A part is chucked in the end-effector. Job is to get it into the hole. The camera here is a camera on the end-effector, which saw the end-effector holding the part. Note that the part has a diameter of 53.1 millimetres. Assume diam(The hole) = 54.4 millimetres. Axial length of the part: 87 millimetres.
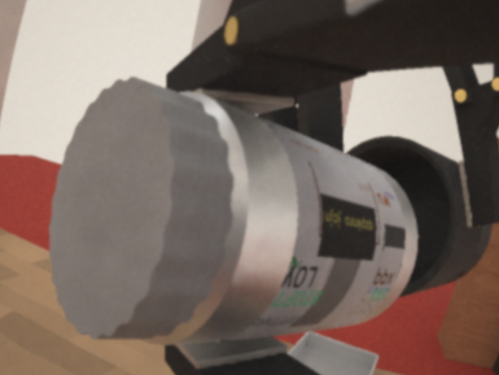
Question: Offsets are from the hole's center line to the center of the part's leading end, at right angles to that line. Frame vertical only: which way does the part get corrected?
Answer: Toward the top
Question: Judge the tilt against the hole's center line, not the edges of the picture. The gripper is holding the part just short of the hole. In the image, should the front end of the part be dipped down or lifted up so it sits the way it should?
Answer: up
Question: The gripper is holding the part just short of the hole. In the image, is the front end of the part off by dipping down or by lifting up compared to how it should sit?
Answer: down
